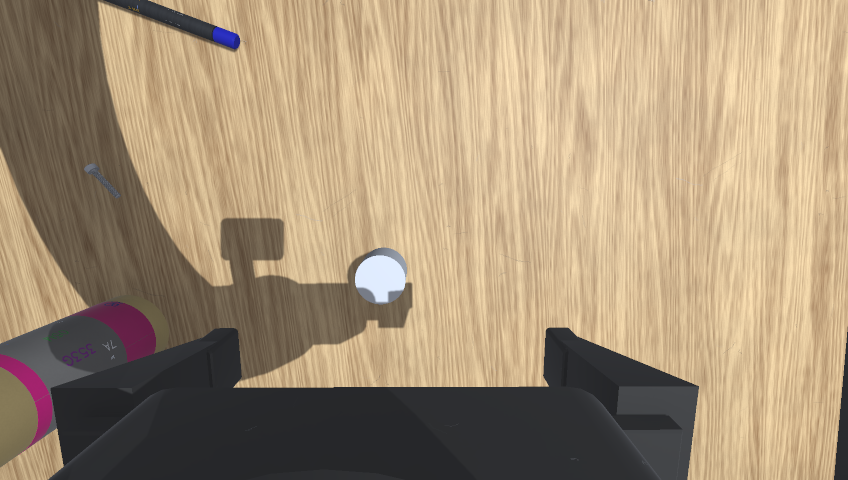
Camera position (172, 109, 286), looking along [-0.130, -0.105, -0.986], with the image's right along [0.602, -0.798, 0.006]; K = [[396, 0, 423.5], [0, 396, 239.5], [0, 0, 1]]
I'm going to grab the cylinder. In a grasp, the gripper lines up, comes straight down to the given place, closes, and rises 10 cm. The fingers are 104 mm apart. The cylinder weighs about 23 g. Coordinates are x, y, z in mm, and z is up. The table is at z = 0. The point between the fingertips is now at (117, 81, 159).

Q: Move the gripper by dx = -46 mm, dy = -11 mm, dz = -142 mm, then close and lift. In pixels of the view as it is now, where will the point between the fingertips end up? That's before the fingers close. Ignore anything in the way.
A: (381, 320)

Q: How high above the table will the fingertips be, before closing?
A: 17 mm

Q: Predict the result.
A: The fingers miss it, and close on air.
